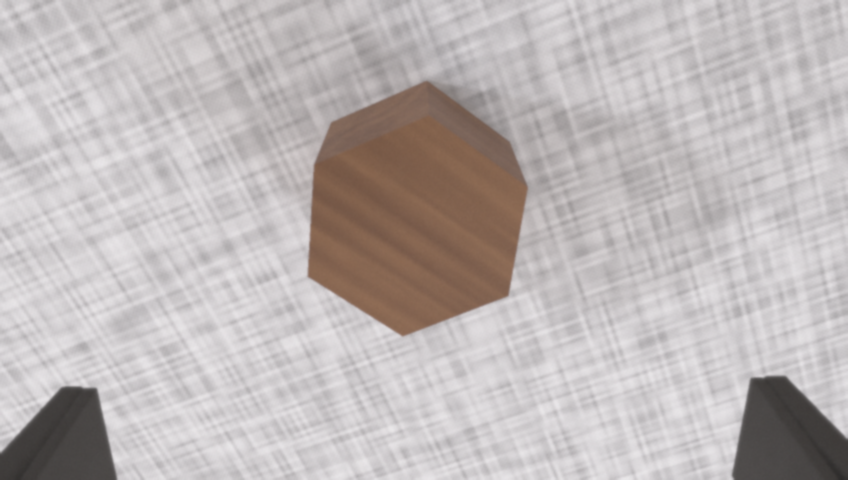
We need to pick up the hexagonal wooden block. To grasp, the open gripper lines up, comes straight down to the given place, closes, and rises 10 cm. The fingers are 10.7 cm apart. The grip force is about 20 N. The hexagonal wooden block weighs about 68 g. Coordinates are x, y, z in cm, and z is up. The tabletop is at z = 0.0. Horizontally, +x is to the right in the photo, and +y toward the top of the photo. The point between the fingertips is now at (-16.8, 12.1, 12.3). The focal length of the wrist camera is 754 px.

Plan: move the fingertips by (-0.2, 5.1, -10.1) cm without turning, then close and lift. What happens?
The fingers miss it, and close on air.
